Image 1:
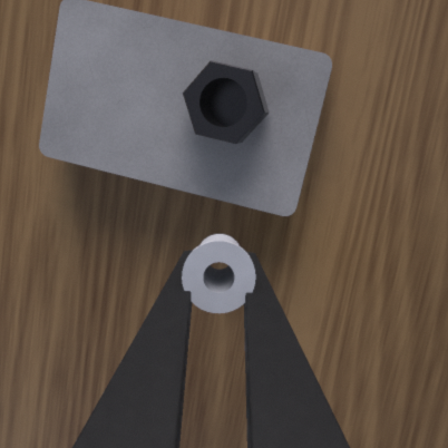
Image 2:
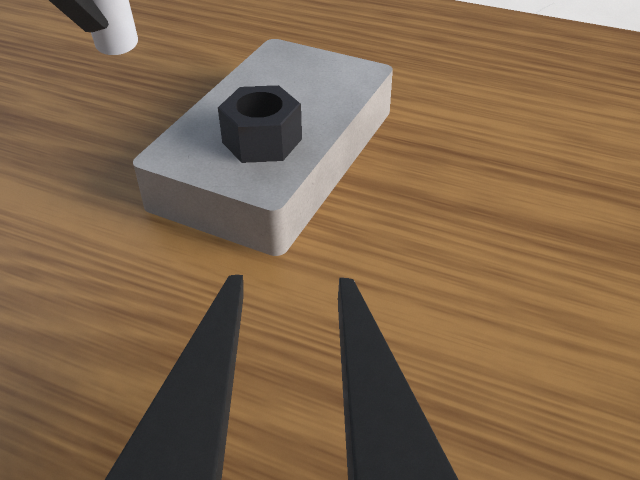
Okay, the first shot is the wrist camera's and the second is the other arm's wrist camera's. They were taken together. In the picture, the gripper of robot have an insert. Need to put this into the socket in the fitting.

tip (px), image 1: [219, 256]
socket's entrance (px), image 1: [223, 102]
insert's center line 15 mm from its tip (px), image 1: [219, 267]
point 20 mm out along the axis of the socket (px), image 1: [209, 100]
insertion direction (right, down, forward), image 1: [0.14, -0.18, 0.97]
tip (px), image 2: [116, 41]
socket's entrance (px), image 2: [259, 104]
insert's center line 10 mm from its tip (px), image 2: [108, 12]
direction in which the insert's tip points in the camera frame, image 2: [-0.01, 0.58, 0.81]
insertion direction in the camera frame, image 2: [0.01, 0.72, 0.69]
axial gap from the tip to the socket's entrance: 17.3 mm
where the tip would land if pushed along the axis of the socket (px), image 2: [128, 91]
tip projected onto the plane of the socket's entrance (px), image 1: [229, 243]
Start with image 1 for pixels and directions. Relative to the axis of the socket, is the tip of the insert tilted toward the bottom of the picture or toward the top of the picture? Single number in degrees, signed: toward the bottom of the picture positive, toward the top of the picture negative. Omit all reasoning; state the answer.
+4
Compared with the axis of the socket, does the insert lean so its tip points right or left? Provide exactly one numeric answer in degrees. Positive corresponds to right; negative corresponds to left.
-10
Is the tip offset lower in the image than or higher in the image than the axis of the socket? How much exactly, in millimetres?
42.7 mm lower
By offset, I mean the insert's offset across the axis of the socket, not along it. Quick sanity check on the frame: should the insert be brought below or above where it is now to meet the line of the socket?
Above
